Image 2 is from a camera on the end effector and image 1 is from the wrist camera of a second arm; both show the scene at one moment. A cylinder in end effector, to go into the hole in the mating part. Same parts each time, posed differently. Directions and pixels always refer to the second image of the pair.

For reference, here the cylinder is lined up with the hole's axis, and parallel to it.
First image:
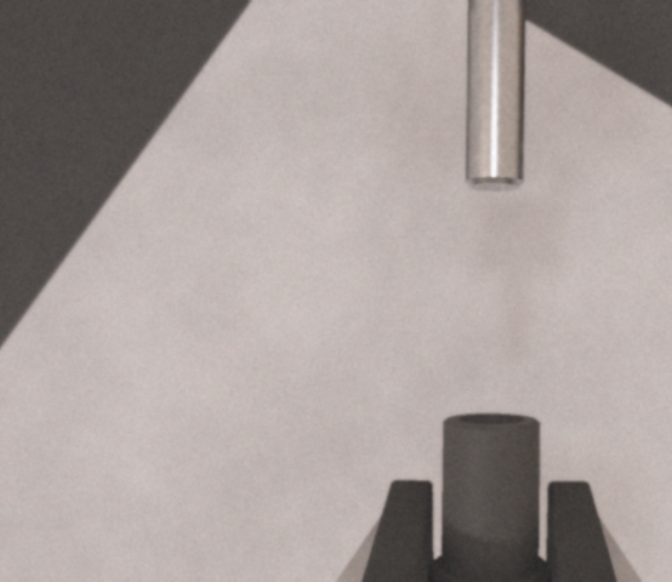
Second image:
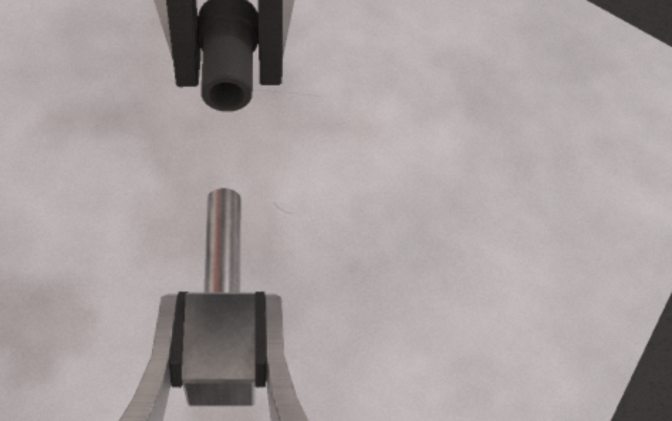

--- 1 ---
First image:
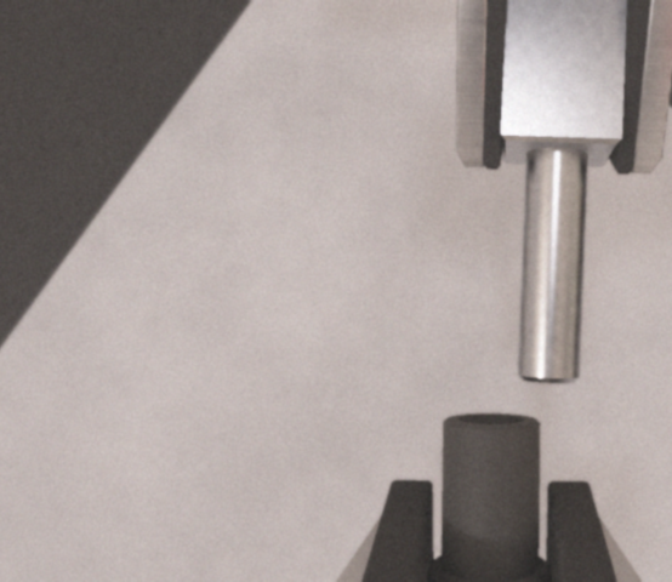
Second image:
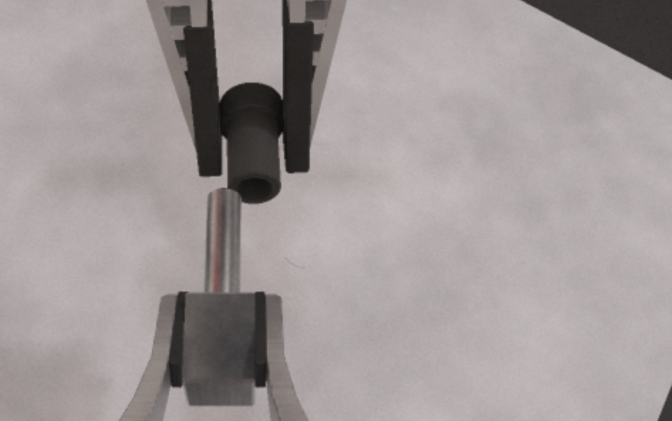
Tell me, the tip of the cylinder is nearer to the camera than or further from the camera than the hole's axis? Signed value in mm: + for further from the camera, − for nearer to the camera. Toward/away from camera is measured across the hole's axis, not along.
-4
